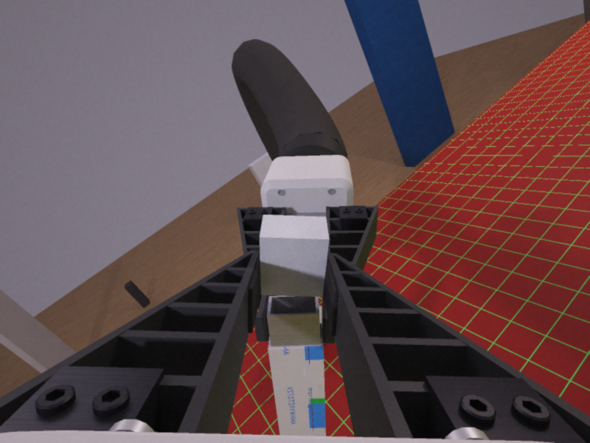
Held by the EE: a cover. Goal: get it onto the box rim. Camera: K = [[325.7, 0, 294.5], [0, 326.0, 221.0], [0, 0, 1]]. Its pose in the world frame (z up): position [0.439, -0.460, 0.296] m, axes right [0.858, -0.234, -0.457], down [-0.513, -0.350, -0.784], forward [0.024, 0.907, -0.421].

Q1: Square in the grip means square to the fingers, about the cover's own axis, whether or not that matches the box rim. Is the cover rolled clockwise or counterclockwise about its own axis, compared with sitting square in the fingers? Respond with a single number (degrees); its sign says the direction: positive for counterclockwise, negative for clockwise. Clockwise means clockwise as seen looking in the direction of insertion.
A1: 0
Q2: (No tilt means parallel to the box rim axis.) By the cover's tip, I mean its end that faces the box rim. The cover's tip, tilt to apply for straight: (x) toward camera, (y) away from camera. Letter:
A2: x
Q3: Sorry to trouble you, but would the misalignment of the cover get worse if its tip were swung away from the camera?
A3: Yes
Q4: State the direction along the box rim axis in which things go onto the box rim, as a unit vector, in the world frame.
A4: [-0.39, 0.10, -0.92]
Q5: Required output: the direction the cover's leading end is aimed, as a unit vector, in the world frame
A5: [-0.45, 0.21, -0.87]
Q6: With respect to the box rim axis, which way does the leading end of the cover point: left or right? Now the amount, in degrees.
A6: left, 5°
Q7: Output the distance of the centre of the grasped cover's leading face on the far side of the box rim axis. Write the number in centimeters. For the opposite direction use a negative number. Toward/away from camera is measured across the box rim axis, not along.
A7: 0.33
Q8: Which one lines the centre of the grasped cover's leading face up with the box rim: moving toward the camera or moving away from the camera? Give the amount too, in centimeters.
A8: toward, 0.33 cm
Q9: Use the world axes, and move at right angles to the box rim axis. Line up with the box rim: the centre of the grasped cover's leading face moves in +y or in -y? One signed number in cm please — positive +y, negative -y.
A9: -0.32
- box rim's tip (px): (293, 304)
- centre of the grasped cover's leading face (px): (292, 283)
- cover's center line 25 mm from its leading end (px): (294, 234)
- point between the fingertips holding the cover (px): (292, 269)
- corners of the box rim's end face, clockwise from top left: (269, 296), (317, 294), (319, 313), (266, 315)
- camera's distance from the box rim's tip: 14.3 cm
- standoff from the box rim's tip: 0.87 cm
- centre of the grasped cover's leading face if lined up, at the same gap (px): (291, 288)
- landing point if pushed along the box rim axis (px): (293, 299)
